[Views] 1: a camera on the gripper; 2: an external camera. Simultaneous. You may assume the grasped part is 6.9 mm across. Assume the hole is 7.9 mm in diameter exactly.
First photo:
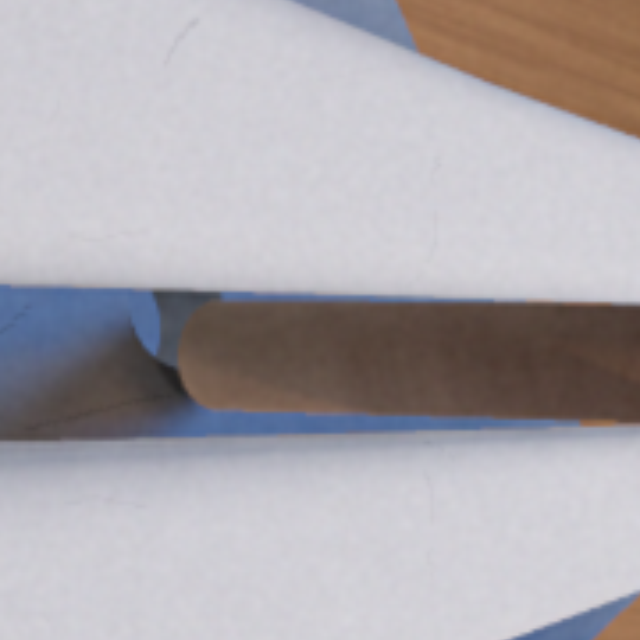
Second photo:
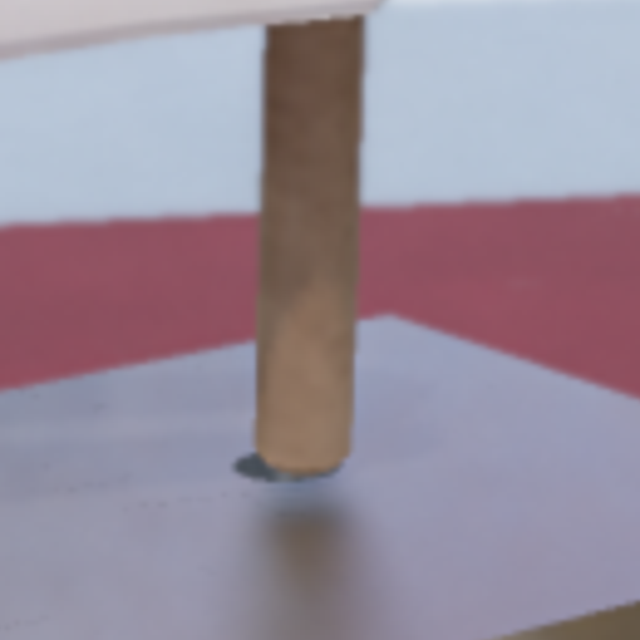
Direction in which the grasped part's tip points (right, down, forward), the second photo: [-0.01, 0.88, 0.48]
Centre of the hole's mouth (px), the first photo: [177, 306]
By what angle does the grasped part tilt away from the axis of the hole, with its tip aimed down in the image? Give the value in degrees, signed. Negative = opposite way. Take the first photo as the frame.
-9
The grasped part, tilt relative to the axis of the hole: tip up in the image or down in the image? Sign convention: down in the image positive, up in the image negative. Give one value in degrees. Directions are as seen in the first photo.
-9
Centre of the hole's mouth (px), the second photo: [287, 465]
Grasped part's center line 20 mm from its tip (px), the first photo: [465, 360]
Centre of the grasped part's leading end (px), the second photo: [302, 459]
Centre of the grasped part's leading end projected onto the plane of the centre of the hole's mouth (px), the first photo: [190, 358]
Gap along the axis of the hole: 1.4 mm
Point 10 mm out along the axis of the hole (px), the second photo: [284, 330]
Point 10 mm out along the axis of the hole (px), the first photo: [299, 281]
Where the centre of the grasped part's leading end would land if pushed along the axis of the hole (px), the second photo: [303, 478]
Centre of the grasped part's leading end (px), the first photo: [208, 355]
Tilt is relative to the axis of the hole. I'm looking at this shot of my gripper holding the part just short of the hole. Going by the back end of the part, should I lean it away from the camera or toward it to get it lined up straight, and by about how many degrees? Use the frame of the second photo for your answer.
Away from the camera, 9°
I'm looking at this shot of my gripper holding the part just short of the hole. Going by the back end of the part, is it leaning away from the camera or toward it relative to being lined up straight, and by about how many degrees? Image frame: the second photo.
Toward the camera, 9°
